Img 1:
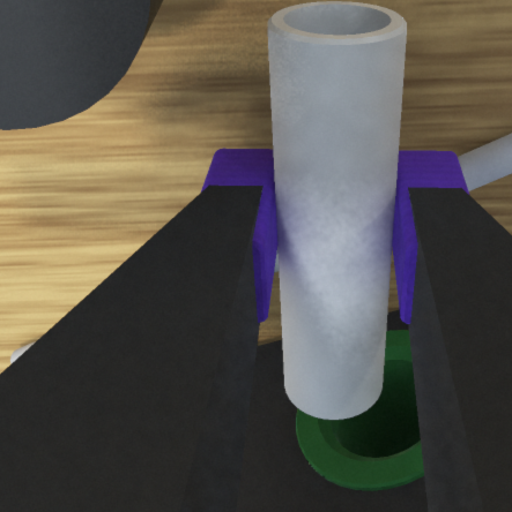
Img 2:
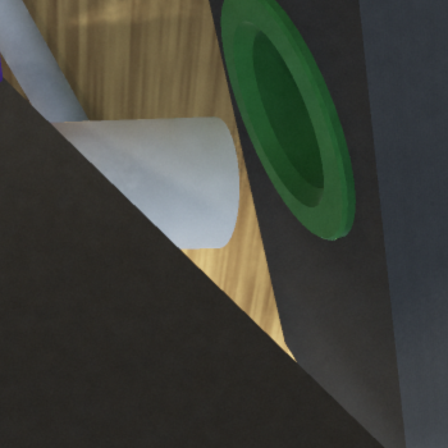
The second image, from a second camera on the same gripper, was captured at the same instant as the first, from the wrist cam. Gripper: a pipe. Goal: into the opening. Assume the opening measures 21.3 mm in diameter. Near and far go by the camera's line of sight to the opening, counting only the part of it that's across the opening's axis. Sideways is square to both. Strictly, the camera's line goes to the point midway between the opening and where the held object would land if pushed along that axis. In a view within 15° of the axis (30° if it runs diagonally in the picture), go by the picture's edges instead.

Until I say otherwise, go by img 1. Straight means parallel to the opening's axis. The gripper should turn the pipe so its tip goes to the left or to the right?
So the tip goes to the right.
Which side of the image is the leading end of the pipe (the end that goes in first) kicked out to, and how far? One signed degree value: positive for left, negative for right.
19.9°
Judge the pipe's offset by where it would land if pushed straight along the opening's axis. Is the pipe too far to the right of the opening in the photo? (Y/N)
N
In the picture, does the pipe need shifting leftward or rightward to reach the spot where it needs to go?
It needs shifting rightward.
